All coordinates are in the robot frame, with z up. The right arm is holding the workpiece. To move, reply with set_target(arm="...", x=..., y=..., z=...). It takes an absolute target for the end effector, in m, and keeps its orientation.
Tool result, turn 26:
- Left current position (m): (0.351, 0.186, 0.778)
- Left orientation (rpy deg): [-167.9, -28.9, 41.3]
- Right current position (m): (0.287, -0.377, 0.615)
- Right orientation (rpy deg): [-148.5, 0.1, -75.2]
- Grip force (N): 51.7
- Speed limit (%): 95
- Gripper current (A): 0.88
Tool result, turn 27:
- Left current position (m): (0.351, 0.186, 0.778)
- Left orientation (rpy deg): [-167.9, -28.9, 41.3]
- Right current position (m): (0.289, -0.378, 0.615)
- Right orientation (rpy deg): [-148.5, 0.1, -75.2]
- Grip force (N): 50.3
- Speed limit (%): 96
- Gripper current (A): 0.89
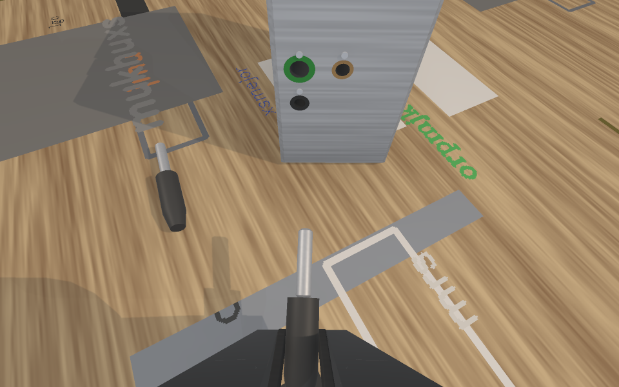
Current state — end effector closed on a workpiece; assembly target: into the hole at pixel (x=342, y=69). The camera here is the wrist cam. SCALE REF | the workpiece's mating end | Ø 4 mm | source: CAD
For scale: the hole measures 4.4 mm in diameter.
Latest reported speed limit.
96%
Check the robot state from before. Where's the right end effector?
(0.289, -0.378, 0.615)
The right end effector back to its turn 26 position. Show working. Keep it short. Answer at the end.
Now at (0.289, -0.378, 0.615)
Move by (-0.002, 0.001, 0.000)
x: 0.289 - 0.002 = 0.287
y: -0.378 + 0.001 = -0.377
z: 0.615 + 0.000 = 0.615
Answer: set_target(arm="right", x=0.287, y=-0.377, z=0.615)
